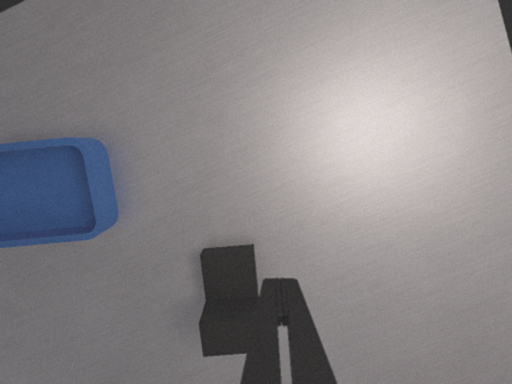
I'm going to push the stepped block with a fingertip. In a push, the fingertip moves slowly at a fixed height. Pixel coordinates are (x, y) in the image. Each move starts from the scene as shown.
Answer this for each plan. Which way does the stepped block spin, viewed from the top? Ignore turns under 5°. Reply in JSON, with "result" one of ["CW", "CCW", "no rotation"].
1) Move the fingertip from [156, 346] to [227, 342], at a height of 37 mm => {"result": "CCW"}
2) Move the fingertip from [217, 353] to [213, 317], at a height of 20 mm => {"result": "CW"}
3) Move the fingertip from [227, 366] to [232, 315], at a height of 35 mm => {"result": "no rotation"}
